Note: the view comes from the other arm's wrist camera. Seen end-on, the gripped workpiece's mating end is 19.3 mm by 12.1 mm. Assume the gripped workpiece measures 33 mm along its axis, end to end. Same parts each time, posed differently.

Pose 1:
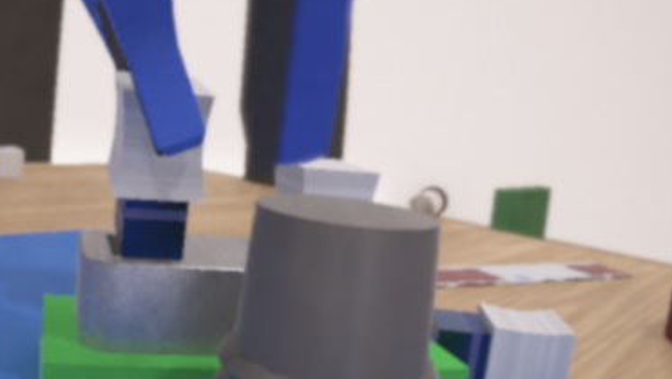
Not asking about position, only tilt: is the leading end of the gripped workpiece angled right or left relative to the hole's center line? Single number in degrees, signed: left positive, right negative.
1

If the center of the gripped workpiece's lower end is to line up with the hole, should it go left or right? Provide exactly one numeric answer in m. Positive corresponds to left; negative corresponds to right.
0.0007

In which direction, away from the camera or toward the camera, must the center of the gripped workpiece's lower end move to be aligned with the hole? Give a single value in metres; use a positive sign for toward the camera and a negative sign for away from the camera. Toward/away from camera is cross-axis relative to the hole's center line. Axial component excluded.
-0.0060

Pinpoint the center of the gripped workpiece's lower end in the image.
[146, 243]

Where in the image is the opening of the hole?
[142, 246]

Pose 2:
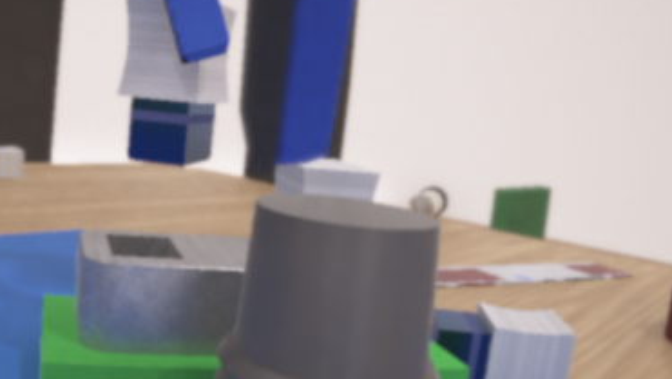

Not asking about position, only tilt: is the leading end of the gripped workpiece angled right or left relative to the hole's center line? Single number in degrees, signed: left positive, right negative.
0

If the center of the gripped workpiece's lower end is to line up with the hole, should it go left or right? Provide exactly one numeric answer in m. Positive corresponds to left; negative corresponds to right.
0.0043

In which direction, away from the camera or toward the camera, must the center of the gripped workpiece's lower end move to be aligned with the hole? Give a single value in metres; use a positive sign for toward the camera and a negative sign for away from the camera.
0.0007

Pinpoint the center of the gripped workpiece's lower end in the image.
[170, 160]

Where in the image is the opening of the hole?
[142, 246]

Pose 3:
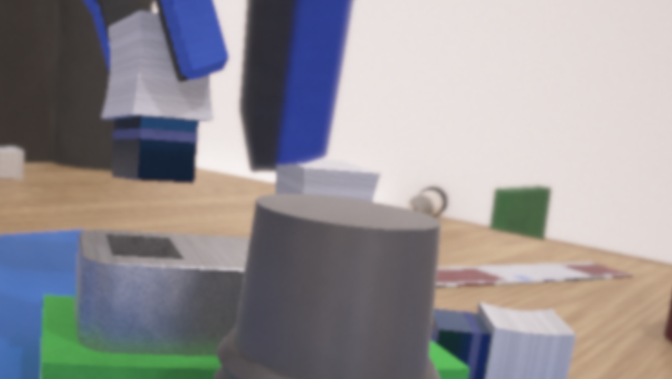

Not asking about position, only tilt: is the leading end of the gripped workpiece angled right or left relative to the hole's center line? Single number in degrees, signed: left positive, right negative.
-1

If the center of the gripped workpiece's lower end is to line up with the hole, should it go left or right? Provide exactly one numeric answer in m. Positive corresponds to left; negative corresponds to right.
0.0007

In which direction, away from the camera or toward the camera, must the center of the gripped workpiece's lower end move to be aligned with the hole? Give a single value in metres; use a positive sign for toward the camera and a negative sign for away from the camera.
0.0003

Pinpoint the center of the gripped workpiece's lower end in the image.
[151, 180]

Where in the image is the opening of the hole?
[142, 246]

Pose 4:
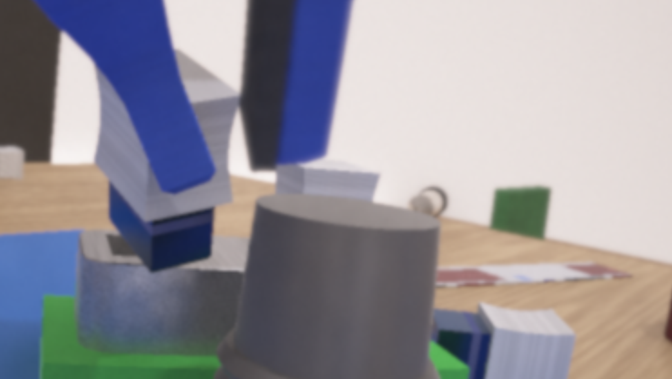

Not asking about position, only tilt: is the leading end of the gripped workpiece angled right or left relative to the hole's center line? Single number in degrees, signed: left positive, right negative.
-3

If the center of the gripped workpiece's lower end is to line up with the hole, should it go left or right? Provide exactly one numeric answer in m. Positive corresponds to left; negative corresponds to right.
0.0030

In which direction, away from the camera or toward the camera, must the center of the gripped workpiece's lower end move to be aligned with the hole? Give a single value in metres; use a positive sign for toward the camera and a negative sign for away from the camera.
-0.0183

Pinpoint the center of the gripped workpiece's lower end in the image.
[158, 240]

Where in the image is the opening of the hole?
[142, 246]

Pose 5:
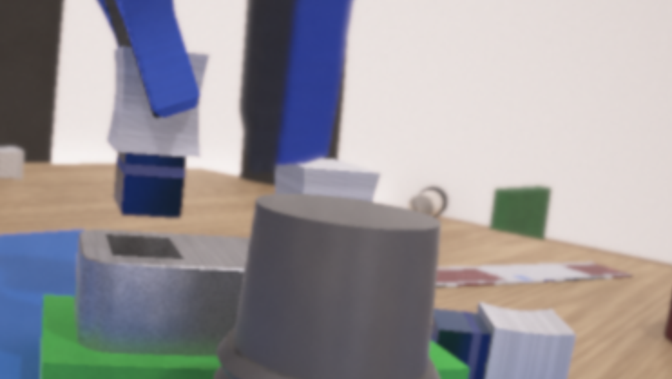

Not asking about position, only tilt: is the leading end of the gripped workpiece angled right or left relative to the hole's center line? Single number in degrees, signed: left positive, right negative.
0

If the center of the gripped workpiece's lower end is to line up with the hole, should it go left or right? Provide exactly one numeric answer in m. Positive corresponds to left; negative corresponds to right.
0.0000

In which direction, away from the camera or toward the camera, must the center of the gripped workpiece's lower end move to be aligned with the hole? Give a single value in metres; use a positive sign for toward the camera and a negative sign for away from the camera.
0.0000

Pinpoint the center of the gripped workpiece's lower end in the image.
[145, 209]

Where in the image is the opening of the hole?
[142, 246]

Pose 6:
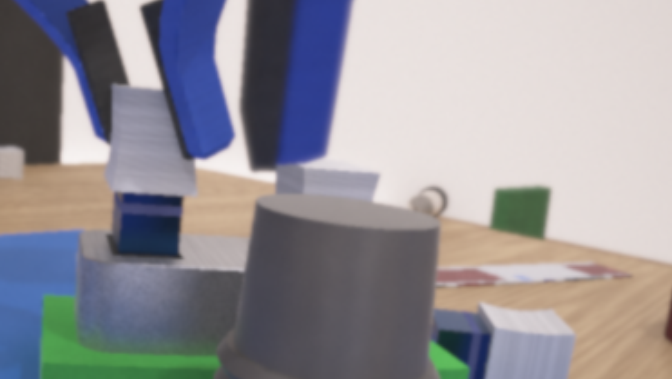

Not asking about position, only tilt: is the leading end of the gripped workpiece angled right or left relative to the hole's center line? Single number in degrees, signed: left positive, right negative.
0

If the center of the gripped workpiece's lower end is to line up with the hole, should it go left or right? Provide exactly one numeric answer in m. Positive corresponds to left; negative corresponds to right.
0.0001

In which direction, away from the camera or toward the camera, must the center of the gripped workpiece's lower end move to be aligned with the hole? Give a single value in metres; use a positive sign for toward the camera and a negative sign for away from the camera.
0.0000

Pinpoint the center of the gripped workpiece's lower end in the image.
[143, 245]

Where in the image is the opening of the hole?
[142, 246]

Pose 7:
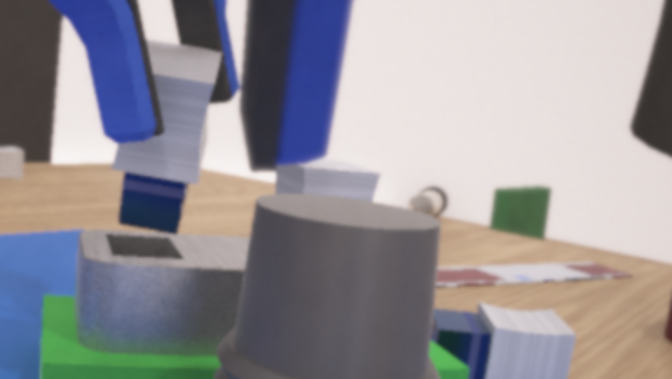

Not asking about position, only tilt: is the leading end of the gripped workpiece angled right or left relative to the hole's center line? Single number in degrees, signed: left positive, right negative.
3

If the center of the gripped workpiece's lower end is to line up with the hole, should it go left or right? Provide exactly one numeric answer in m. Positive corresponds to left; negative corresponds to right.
0.0018

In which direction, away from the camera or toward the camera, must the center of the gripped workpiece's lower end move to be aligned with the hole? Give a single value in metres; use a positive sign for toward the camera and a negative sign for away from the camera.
0.0004

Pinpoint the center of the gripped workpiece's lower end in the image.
[153, 209]

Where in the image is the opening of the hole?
[142, 246]

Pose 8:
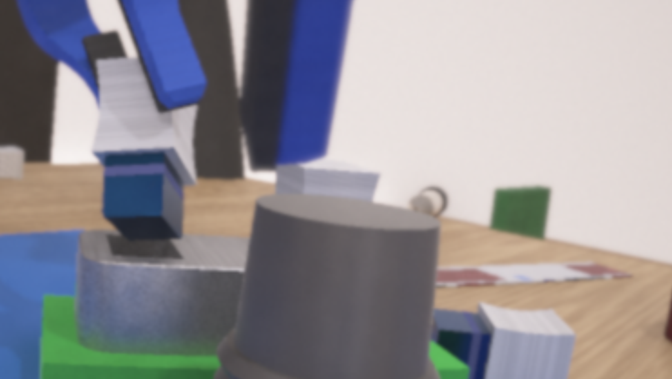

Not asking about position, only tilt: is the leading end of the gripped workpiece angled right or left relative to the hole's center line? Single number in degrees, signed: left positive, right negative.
-2

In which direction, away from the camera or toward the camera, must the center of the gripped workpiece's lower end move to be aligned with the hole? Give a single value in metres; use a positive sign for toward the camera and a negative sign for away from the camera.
-0.0058

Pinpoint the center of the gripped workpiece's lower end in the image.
[144, 228]

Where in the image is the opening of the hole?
[142, 246]
